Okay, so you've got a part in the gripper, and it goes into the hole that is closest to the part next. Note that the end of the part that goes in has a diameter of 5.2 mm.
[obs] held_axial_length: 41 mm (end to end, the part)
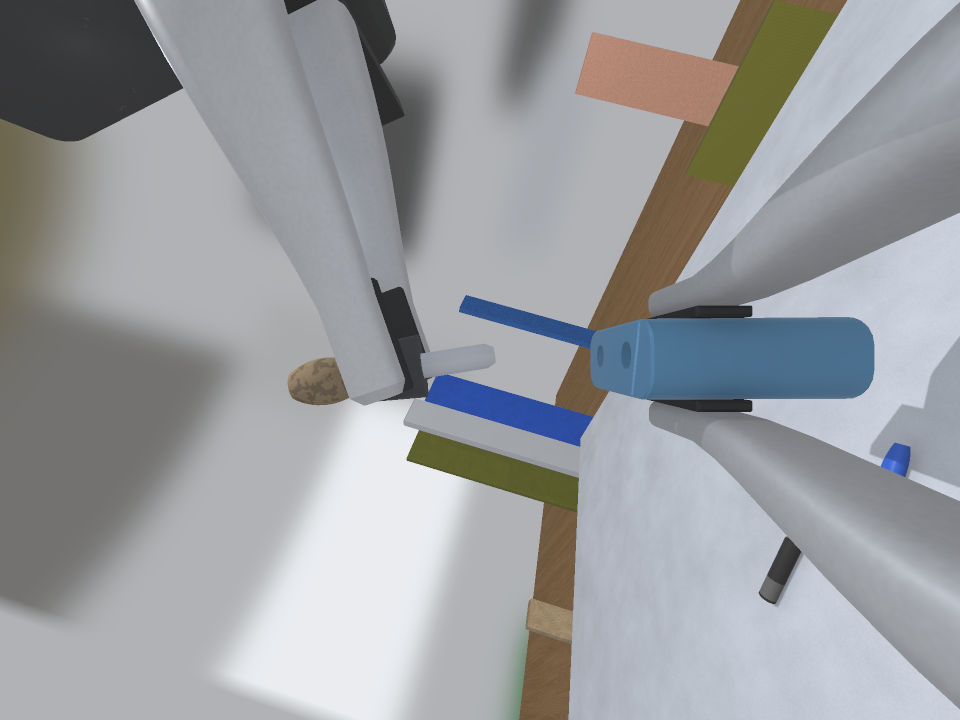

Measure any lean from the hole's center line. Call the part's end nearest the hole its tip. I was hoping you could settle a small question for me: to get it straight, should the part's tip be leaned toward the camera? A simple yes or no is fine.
Yes
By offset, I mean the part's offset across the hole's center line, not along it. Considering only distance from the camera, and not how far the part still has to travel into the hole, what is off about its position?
It is too far from the camera
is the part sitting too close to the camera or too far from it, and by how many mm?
too far from the camera, 3 mm
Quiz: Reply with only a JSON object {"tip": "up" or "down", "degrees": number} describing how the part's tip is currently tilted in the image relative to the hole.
{"tip": "up", "degrees": 8.6}
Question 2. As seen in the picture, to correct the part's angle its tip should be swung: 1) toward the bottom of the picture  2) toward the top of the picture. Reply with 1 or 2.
1
